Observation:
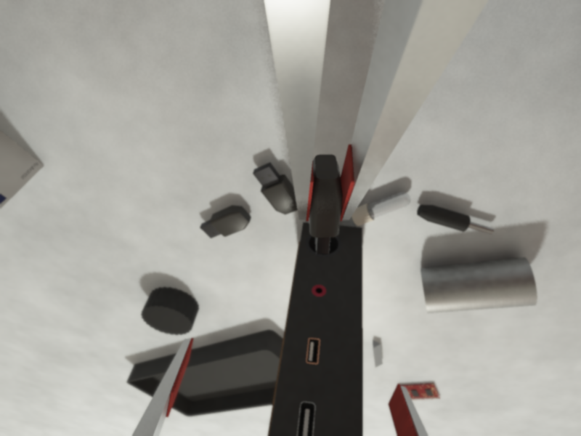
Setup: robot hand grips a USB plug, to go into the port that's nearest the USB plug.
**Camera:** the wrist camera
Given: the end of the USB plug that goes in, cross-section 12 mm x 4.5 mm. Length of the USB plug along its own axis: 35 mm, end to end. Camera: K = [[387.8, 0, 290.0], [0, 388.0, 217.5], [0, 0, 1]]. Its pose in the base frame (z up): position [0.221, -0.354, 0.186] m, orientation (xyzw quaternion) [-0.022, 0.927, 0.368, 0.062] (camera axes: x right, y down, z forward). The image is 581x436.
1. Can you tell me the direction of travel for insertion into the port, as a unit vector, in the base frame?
[0.00, 1.00, 0.00]
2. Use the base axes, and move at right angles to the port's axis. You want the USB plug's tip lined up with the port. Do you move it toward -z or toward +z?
+z
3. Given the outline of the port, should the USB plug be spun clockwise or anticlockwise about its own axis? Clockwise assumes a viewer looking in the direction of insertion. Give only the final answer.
clockwise
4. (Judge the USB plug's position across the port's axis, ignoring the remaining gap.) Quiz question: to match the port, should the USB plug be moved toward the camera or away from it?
Toward it
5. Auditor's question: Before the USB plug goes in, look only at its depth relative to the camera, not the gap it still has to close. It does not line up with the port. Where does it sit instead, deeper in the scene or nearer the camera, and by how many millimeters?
Deeper in the scene, 5 mm
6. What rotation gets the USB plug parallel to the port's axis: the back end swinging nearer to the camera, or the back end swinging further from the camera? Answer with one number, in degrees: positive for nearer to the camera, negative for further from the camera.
-4
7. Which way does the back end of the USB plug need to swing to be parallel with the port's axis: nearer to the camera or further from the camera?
further
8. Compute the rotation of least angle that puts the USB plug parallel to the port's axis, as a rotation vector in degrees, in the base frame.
[4, 0, 0]
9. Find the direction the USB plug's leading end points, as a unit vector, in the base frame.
[-0.01, 1.00, -0.07]
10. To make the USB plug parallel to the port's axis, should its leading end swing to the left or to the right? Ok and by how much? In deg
0°
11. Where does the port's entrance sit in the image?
(313, 350)
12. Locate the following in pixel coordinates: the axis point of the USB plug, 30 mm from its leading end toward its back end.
(325, 180)
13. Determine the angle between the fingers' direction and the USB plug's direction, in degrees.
20°
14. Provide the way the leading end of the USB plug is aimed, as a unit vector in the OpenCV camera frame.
[0.02, 0.68, 0.73]
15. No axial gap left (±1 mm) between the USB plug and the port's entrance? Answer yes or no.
no
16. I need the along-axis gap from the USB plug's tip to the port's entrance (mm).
72 mm
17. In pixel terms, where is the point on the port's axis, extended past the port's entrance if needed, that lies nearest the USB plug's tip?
(320, 251)
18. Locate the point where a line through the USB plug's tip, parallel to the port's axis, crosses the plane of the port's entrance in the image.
(314, 341)
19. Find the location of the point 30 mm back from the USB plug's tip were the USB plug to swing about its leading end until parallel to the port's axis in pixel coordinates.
(326, 175)
